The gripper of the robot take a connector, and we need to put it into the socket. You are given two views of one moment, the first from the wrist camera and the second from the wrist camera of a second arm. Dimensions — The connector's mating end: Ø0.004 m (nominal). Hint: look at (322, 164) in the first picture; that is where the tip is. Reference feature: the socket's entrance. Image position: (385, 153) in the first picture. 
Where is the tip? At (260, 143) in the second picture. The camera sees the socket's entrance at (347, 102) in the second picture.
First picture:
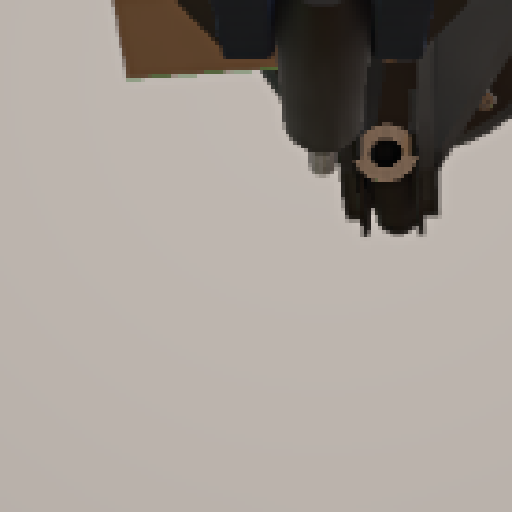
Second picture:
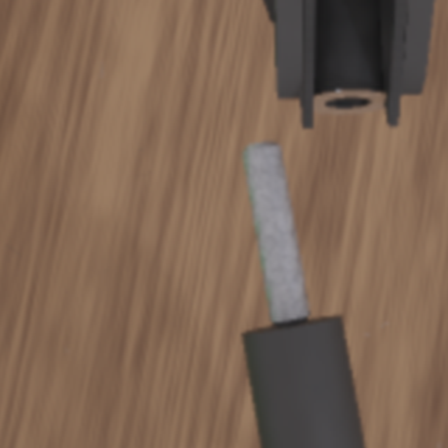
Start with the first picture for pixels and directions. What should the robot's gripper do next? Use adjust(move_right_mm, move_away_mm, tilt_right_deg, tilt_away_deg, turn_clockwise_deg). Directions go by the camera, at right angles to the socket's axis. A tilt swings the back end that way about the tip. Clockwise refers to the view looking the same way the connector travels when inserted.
adjust(9.1, 0.9, -6, 8, 0)
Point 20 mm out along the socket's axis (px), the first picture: (371, 82)
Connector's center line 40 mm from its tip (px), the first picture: (322, 36)
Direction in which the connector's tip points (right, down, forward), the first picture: [0.00, 0.41, 0.91]
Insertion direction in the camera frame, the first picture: [0.14, 0.51, 0.85]
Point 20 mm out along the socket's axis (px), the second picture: (357, 309)
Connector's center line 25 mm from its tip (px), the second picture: (304, 396)
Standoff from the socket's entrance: 3 mm
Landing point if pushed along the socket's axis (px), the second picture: (259, 111)
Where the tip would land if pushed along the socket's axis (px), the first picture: (326, 174)
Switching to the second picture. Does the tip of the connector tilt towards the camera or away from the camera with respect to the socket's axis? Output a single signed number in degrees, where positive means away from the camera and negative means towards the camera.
-7
